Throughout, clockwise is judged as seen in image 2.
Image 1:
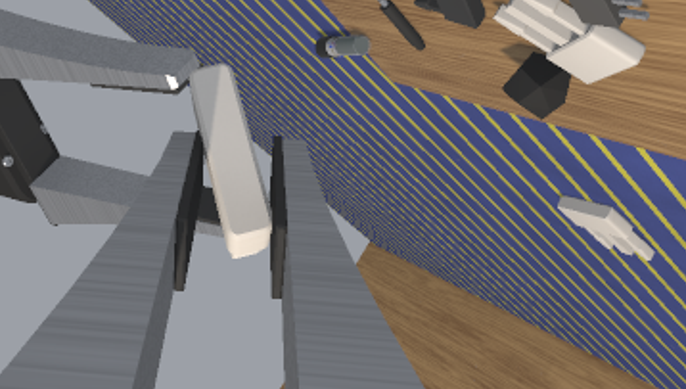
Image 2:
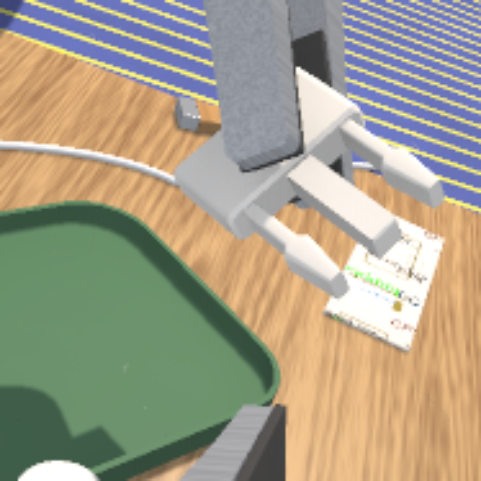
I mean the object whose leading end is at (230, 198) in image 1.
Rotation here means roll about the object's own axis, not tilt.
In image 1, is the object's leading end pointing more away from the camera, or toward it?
Away

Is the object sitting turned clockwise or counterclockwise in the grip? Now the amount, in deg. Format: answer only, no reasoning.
18.1° clockwise
